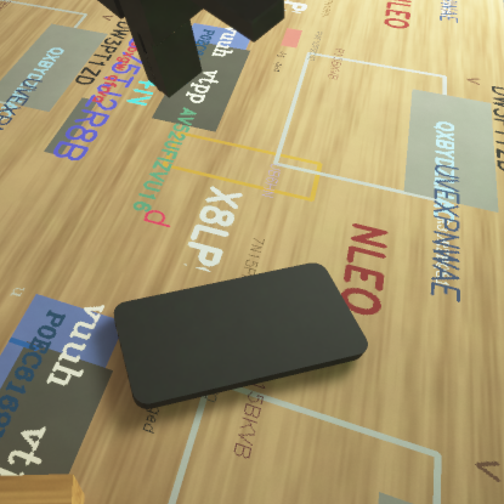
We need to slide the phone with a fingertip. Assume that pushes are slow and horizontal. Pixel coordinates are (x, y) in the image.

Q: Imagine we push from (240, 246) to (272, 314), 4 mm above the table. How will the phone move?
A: It slides, and turns clockwise by about 25° (seen from above).
